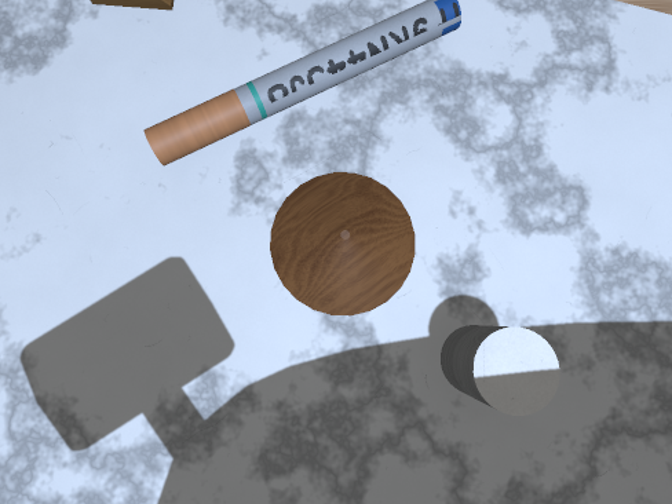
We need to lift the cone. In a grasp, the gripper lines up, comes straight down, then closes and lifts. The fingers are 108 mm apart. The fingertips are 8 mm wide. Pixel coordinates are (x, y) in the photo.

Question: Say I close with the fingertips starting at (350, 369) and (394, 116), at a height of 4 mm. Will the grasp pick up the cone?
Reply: No
